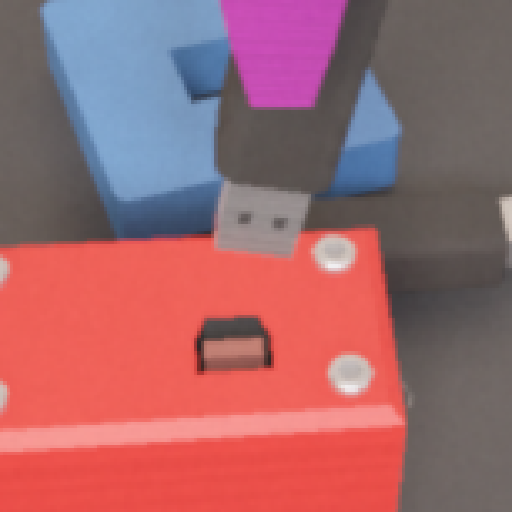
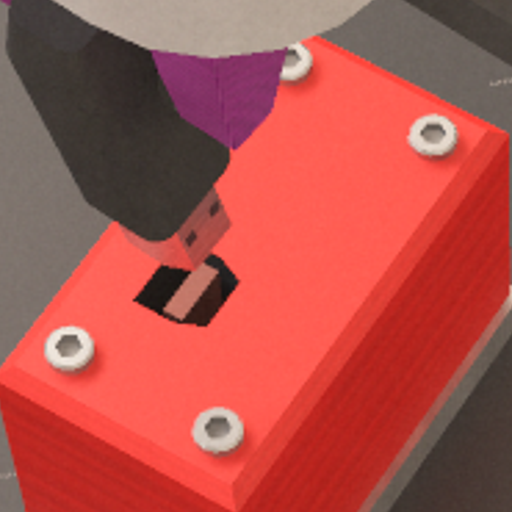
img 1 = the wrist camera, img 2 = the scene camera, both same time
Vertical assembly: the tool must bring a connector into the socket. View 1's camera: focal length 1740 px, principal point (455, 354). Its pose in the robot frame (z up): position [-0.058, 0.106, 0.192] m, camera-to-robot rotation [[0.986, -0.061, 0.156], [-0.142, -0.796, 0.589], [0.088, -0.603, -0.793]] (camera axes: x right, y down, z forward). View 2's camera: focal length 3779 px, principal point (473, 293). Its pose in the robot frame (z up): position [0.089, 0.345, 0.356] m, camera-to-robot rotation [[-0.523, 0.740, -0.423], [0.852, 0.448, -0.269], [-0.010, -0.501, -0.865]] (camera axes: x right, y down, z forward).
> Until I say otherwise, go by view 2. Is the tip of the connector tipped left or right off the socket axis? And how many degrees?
Right, 8°
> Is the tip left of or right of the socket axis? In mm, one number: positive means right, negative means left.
0.2
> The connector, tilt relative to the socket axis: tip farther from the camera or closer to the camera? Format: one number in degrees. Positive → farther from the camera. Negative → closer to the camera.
5
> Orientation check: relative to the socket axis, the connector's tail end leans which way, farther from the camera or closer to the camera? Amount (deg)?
Closer, 5°
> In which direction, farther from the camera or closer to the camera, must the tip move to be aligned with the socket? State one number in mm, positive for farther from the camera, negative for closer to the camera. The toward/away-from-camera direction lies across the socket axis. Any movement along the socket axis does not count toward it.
3.4
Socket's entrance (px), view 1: (233, 343)
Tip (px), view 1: (253, 228)
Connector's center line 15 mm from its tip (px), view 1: (278, 130)
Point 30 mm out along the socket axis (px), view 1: (229, 153)
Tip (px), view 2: (184, 229)
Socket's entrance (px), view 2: (190, 286)
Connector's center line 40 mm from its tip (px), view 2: (88, 32)
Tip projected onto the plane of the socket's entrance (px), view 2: (196, 316)
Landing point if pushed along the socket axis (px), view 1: (254, 325)
